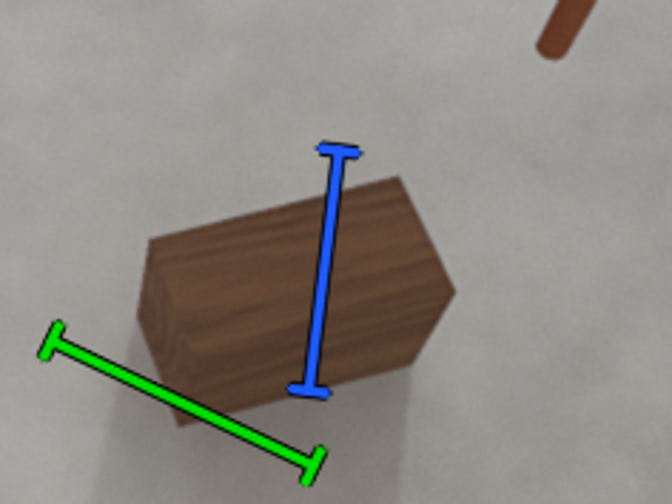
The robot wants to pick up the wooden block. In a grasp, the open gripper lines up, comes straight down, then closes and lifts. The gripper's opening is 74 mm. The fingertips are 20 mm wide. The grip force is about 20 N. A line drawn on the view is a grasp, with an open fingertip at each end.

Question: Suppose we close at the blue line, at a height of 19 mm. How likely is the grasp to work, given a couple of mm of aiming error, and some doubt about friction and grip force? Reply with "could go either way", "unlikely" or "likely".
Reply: likely
